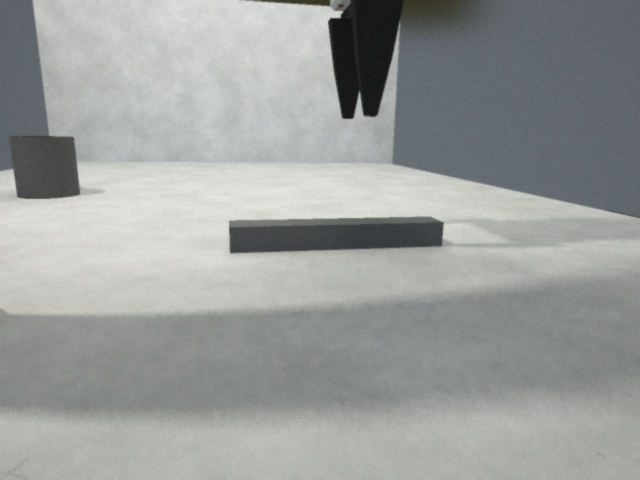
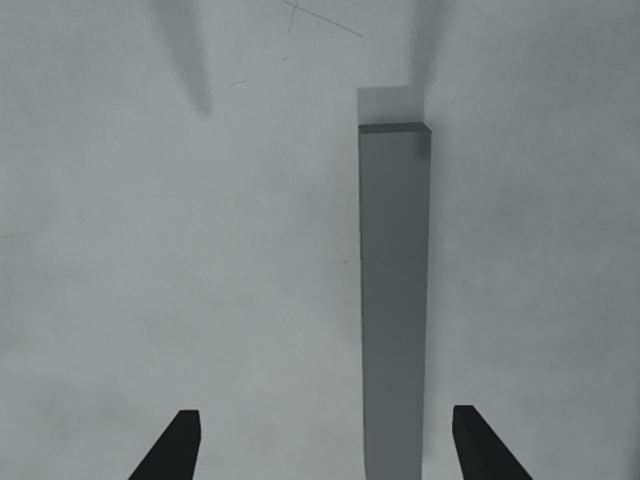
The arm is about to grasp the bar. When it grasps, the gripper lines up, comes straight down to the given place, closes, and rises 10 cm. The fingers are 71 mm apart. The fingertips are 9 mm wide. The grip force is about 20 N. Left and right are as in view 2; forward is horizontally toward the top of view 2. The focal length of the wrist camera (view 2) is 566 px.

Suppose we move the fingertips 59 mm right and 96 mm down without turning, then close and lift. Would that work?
No.
